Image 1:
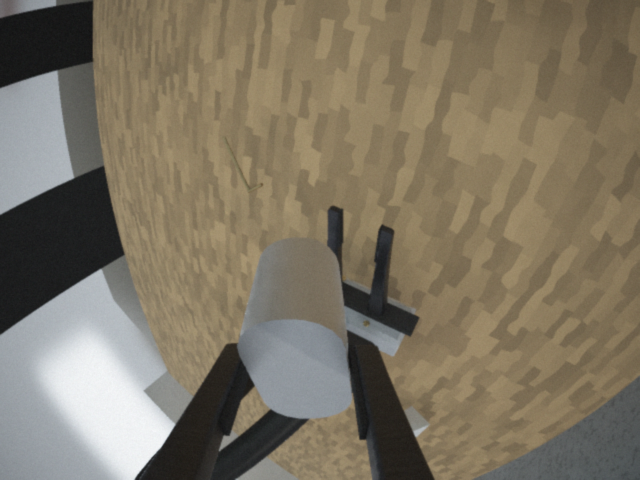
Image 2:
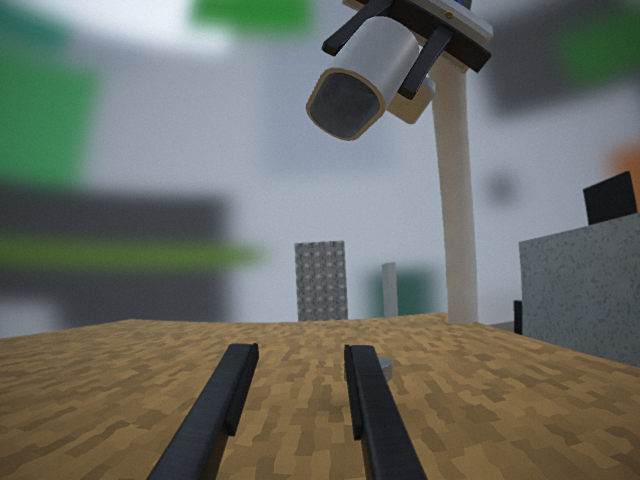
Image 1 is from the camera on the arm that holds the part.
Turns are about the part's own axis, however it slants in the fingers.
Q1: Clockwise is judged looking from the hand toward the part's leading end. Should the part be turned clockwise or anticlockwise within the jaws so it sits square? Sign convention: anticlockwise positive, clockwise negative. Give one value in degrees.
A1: -8

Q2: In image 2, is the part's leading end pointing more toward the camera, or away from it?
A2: toward

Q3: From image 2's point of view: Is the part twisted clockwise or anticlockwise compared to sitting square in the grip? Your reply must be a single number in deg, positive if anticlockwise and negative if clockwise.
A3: -8

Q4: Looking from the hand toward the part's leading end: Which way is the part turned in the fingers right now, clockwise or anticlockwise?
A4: anticlockwise
